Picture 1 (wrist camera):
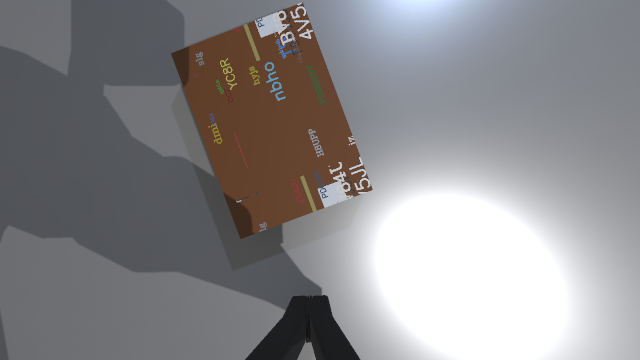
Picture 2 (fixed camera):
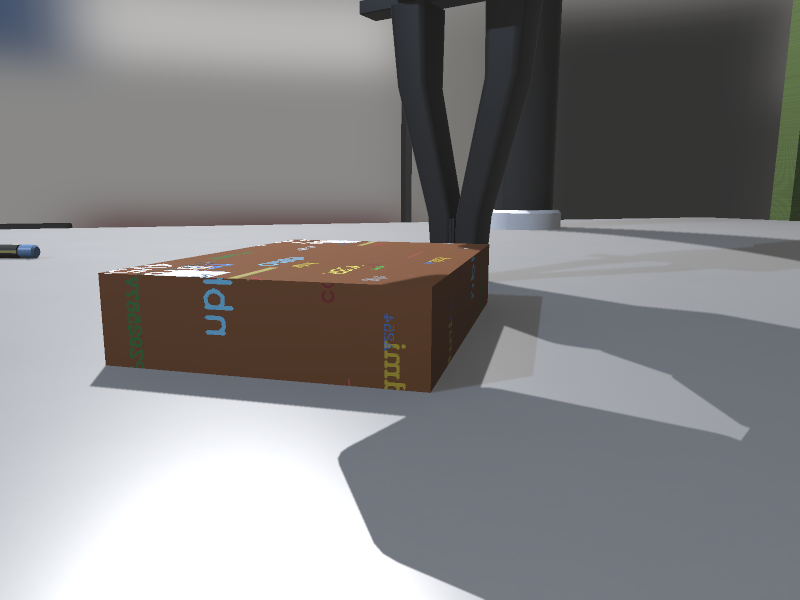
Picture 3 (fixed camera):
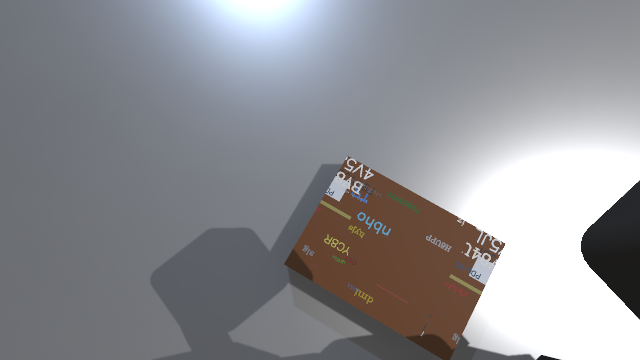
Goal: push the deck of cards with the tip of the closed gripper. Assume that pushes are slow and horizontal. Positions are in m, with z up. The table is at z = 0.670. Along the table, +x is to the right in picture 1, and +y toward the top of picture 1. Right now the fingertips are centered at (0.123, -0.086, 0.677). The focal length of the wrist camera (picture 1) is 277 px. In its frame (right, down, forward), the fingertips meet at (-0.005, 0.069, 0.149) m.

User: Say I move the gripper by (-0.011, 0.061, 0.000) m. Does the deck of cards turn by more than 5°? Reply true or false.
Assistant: false

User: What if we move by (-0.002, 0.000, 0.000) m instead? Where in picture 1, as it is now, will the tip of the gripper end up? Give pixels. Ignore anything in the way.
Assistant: (307, 308)

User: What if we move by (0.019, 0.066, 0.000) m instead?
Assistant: (346, 186)

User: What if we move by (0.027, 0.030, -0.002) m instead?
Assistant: (360, 252)
